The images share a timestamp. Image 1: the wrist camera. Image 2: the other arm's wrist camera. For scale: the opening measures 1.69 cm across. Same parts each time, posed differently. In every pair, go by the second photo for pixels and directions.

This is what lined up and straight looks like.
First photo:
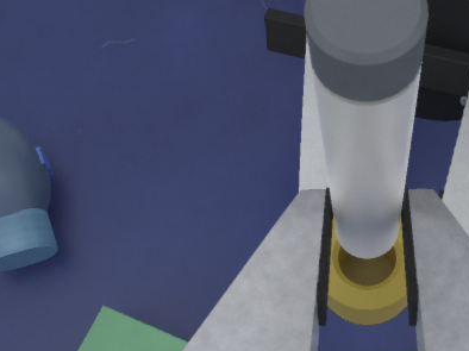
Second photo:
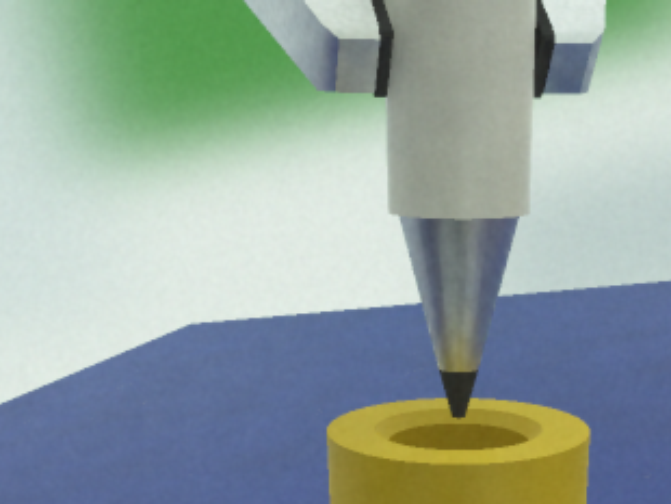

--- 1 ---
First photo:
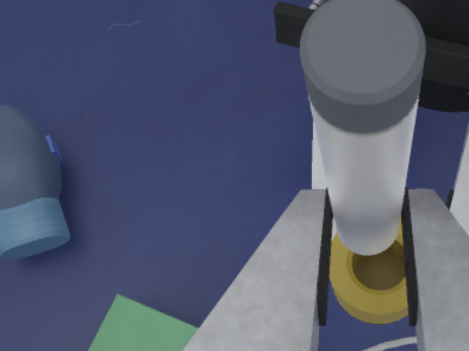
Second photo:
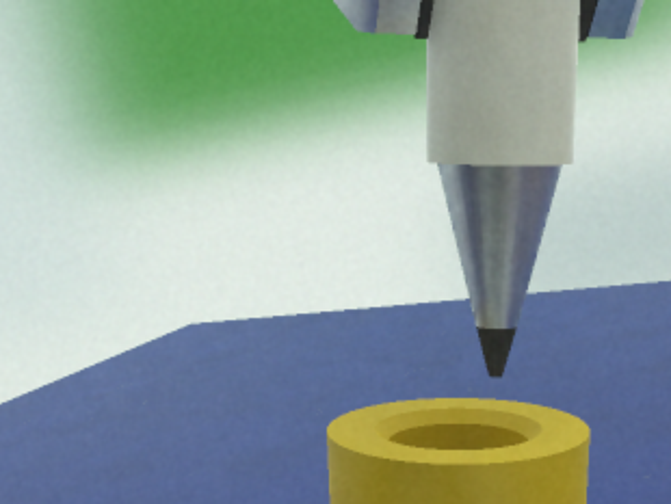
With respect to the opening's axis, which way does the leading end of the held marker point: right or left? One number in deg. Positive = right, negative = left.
-0.2

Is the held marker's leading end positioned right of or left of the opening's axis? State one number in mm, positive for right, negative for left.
4.3

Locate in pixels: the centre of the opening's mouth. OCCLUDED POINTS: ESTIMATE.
[458, 427]

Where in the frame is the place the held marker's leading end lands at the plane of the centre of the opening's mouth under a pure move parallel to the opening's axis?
[494, 432]

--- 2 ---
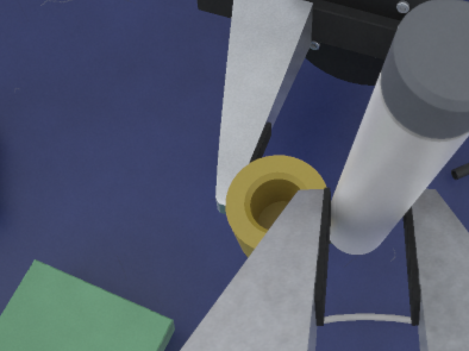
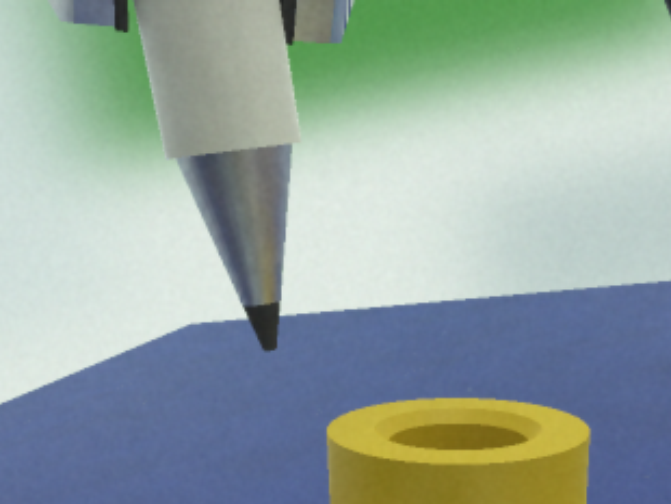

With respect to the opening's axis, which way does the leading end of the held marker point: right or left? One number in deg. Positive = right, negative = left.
6.8

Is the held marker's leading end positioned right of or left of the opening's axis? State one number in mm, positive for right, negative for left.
-22.5

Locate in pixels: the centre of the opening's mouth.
[458, 427]

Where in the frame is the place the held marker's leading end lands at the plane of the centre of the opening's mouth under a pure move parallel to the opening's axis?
[273, 409]

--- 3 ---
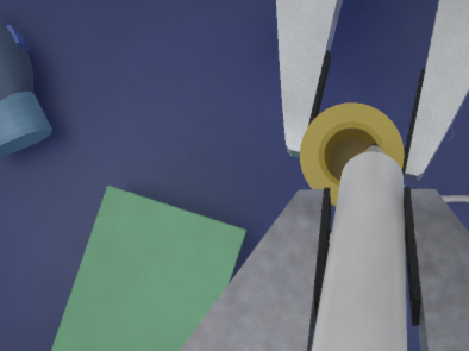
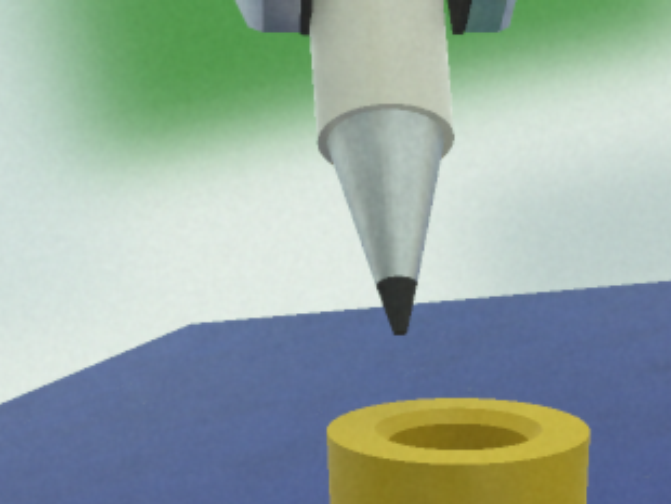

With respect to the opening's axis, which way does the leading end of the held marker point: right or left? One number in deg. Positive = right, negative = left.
3.8

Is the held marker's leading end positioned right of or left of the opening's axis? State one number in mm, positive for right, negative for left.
-6.7

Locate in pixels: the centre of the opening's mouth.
[458, 427]

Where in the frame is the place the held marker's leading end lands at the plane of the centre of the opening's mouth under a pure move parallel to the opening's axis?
[402, 433]
